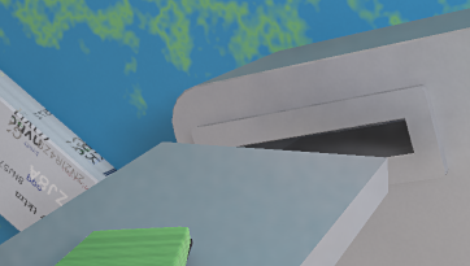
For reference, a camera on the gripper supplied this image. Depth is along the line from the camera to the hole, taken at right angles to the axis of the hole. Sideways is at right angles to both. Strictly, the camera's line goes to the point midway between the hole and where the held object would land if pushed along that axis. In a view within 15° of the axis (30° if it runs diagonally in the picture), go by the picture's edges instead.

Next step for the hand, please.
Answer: Tilt the held object's tail end 5° toward the top of the picture and 9° away from the viewer, pivoting on its tip. Turn it 15° anticlockwise, as seen from its tail end. Move the held object 1.5 mm toward the bottom of the picture and 1.3 mm away from the viewer. Then slide it straight in.

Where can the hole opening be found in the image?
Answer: [310, 151]

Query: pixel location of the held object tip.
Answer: [273, 166]

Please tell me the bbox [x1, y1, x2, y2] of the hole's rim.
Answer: [218, 118, 413, 181]

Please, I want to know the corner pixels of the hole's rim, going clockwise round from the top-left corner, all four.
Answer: [218, 150], [404, 118], [413, 153], [228, 181]

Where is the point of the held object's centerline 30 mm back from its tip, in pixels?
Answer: [206, 225]

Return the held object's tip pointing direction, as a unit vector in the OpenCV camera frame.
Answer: [0.24, -0.38, 0.89]

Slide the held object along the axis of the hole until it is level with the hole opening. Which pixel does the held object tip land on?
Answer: [311, 142]

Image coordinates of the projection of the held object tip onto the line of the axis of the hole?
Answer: [272, 175]
